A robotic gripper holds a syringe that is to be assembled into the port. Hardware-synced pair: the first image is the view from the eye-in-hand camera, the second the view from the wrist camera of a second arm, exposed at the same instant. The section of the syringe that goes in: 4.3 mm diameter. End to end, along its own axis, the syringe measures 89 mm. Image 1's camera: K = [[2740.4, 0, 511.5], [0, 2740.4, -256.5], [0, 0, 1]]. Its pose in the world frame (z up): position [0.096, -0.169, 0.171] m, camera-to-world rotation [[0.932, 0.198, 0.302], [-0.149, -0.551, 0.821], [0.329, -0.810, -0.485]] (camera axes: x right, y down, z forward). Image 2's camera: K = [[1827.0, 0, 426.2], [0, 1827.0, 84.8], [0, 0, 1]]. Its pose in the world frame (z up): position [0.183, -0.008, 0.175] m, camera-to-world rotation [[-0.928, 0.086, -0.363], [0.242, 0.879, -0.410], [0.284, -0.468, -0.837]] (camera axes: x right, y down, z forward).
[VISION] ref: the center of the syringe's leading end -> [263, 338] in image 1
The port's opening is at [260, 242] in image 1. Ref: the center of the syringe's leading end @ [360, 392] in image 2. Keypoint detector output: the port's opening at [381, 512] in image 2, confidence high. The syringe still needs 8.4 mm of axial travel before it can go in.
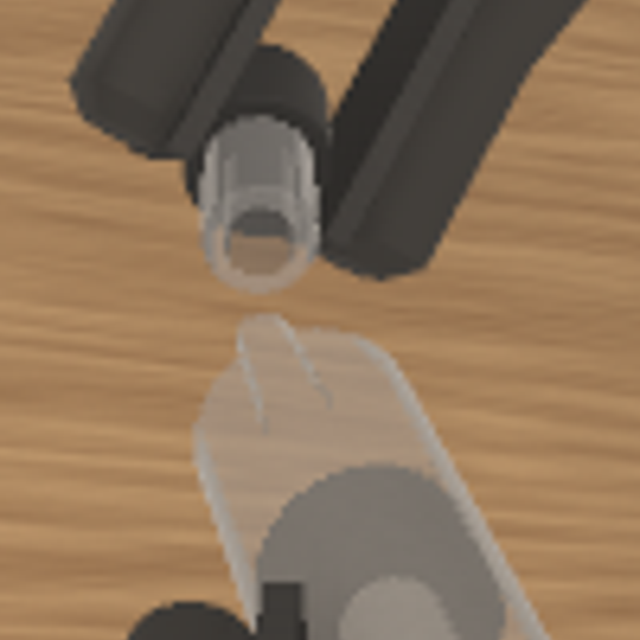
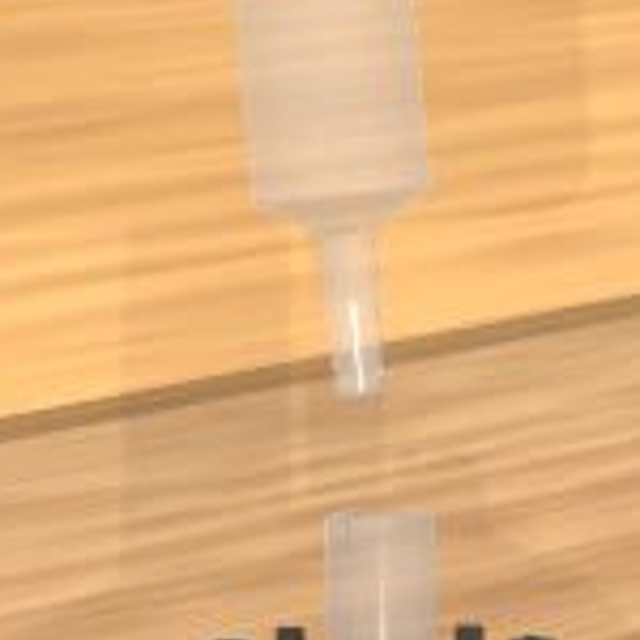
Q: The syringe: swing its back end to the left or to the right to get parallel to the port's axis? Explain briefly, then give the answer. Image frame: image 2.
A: Tip at [360, 392]
20 mm back along its center line: [335, 121]
If it were straight, that would be at [362, 123]
The difference has a component of 26.8 px to the left
At about 13.41 px/mm, that's 26.8 / 13.41 = 2.0 mm
Its back end leans asin(2.0 / 20) = 6° that way, so its tip points to the right
=> right
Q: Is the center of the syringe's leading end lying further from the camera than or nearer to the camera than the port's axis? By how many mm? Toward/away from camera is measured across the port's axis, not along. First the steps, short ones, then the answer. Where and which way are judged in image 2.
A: Image 2: tip at [360, 392], port at [381, 512]
Image 1: tip at [263, 338], port at [260, 242]
Let g be the gap along the axis, d the offset away from image 2's camera, and s the offset to the right in image 2
s ≈ -1.6 mm
In image 2 it looks 8.5 mm out along the axis: 1.0 g + 0.05 d = 8.5
In image 1 it looks 6.0 mm out along the axis: 0.41 g + 0.75 d - 0.52 s = 6.0
Solving: g = 8.4 mm, d = 2.3 mm
=> 2.3 mm further
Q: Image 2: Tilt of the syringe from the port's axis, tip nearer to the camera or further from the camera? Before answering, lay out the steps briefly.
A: If it were straight, the syringe would be seen about 91° from end-on
It's seen about 83° from end-on
Its back end leans 91 - 83 = 8° nearer to the camera, so its tip points further from the camera
=> further
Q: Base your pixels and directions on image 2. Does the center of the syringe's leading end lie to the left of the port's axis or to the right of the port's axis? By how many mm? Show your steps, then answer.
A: Tip at [360, 392], port at [381, 512]
Gap along the axis ≈ 8.4 mm
Pushed straight in, it lands at [360, 510]
Its miss has a component of 21.6 px to the left
Scale that way ≈ 13.9 px/mm
Offset = 21.6 / 13.9 = 1.6 mm
=> 1.6 mm left
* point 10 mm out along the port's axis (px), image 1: [262, 308]
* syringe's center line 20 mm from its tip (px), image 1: [323, 474]
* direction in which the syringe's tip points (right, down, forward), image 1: [-0.26, -0.18, 0.95]
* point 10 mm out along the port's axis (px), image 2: [382, 370]
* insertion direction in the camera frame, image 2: [0.00, 0.98, -0.18]
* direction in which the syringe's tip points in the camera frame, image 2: [0.10, 0.99, -0.04]
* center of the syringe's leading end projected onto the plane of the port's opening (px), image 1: [261, 281]
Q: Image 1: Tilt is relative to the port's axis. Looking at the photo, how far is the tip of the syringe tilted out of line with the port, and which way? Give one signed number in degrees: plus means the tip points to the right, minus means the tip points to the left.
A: -9°
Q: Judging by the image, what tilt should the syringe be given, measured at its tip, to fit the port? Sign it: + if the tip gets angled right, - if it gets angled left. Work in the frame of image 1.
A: 9°
